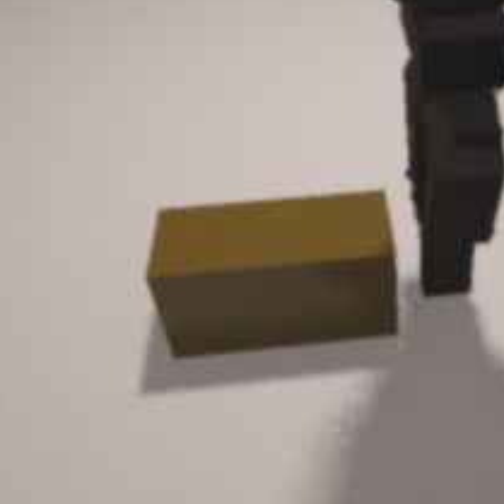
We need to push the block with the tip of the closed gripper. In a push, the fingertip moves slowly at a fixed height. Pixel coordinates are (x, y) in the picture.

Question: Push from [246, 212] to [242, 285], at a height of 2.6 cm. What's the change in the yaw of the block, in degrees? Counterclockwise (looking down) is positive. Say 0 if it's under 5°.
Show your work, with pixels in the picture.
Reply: In the picture, it goes mostly down.
The center of mass is at [281, 273]. Projected to the push's height, it's at [279, 267].
The push's line passes left of the center of mass.
Pushing down, left of the center of mass, turns it counterclockwise.
Answer: 27
